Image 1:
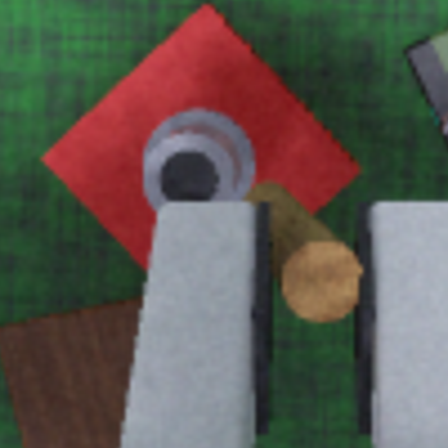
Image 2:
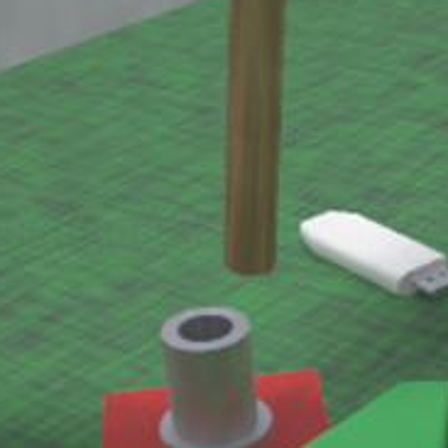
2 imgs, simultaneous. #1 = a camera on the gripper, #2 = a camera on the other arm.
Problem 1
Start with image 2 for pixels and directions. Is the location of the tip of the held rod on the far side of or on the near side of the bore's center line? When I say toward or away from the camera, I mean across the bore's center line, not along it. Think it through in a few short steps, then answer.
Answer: Tip at [249, 263], bore at [205, 328]
Gap along the axis ≈ 14.6 mm
Pushed straight in, it lands at [258, 354]
Its miss has a component of 31.5 px to the near side
Scale that way ≈ 3.39 px/mm
Offset = 31.5 / 3.39 = 9.3 mm
=> near side
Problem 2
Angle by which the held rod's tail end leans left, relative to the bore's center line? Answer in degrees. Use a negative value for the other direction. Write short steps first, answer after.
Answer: Tip at [249, 263]
30 mm back along its center line: [255, 57]
If it were straight, that would be at [230, 54]
The difference has a component of 24.4 px right
At about 7.87 px/mm, that's 24.4 / 7.87 = 3.1 mm
Its tail end leans asin(3.1 / 30) = 6° that way, so its tip points left
=> -6
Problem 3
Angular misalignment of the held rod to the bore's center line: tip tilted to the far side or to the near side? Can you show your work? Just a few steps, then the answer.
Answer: If it were straight, the held rod would be seen about 63° from end-on
It's seen about 61° from end-on
Its tail end leans 63 - 61 = 2° to the near side, so its tip points to the far side
=> far side
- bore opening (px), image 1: [189, 179]
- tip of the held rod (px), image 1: [268, 209]
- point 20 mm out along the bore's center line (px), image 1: [175, 197]
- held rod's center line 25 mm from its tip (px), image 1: [284, 231]
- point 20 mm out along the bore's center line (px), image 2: [191, 205]
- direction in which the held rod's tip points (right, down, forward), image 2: [-0.11, 0.87, 0.49]
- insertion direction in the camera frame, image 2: [0.00, 0.88, 0.47]
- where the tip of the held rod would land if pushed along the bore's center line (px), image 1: [271, 194]
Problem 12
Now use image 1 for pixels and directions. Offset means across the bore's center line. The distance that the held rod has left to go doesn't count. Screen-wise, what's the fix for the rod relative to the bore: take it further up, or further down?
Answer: Take it further up on the screen.
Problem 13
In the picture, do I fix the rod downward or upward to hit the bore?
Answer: Fix it upward in the picture.
